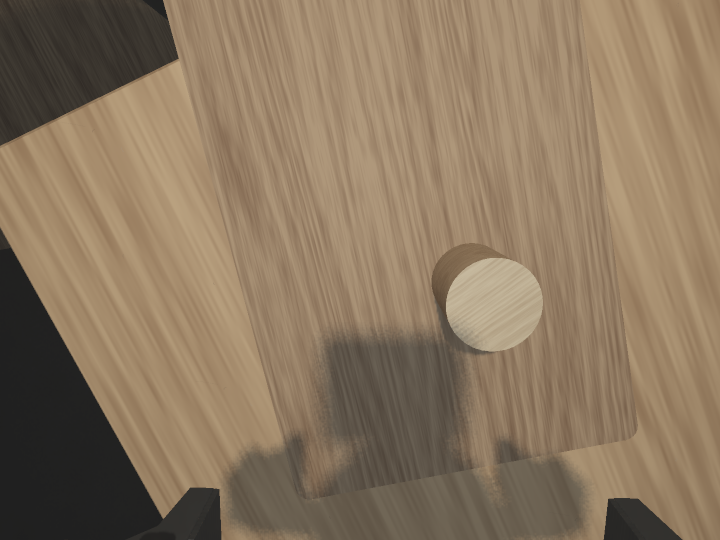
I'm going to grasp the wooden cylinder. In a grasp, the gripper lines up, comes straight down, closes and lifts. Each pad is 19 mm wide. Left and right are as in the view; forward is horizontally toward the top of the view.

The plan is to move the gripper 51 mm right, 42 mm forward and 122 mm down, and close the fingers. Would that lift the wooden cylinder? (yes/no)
no
